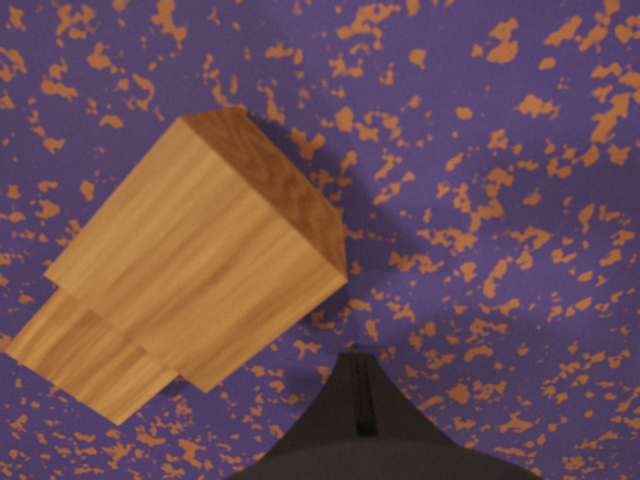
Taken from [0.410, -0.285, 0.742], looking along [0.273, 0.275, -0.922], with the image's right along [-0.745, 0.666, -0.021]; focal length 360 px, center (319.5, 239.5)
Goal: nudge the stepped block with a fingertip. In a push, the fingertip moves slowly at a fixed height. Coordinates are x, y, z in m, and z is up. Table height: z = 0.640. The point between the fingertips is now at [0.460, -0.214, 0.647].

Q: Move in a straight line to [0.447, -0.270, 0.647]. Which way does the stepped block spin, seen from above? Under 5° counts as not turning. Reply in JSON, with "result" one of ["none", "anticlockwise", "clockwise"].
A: {"result": "anticlockwise"}

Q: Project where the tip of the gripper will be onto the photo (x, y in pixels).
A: [265, 225]

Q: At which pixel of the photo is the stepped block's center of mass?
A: [183, 273]
